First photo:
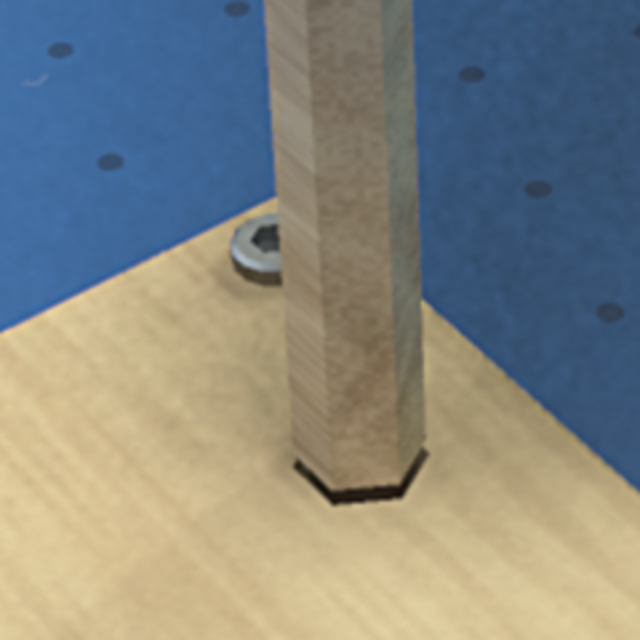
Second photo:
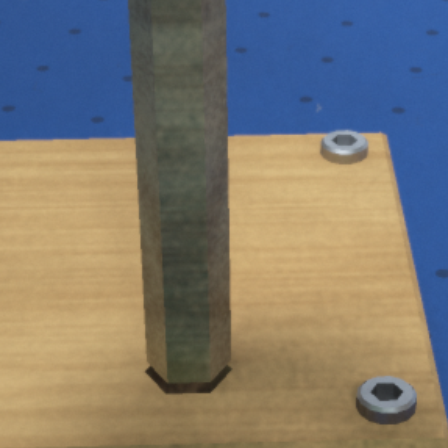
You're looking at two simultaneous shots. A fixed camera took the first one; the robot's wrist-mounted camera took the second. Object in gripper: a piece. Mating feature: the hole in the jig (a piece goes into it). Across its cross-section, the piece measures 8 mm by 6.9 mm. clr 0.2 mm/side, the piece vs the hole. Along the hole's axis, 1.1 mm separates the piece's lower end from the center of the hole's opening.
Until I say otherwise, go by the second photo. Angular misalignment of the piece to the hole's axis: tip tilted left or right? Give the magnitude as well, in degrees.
0 degrees
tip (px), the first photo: (359, 445)
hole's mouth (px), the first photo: (361, 460)
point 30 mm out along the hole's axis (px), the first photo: (341, 71)
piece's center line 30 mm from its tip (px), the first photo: (340, 53)
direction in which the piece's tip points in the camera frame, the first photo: [0.04, 0.78, 0.63]
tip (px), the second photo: (189, 360)
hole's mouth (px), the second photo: (188, 370)
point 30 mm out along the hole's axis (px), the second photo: (178, 82)
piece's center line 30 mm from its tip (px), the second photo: (179, 70)
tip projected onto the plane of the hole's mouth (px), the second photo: (189, 370)
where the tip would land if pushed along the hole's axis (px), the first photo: (360, 459)
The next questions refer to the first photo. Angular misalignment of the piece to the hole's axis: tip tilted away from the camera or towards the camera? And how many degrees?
0 degrees
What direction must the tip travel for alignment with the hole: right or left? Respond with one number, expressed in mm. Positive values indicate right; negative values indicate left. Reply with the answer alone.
0
